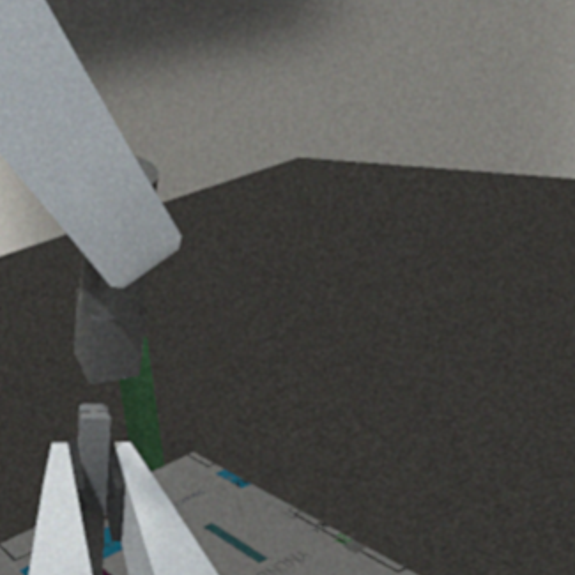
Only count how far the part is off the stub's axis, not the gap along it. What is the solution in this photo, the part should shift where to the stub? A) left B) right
A

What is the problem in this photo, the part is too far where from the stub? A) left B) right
B

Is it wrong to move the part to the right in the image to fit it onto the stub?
Yes

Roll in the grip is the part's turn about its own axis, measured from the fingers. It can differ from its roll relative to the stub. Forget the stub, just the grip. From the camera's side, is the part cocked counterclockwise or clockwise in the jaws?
counterclockwise

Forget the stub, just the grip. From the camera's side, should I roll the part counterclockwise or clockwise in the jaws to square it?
clockwise

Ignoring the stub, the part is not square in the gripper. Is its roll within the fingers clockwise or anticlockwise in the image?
Anticlockwise

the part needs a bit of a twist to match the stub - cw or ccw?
cw

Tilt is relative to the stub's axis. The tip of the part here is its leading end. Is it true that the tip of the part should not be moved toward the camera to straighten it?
No

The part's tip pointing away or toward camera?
away

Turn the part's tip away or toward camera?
toward
